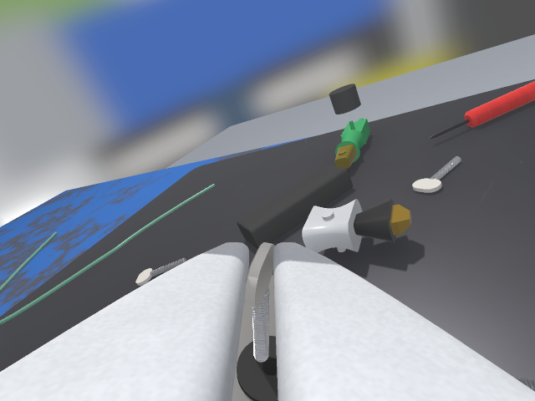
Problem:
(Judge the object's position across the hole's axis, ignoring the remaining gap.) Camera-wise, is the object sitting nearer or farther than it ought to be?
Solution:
farther
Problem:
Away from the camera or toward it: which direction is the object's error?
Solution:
Away from the camera.
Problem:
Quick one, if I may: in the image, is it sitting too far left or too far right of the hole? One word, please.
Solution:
left
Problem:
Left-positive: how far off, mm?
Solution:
3 mm
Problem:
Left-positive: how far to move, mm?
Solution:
-3 mm
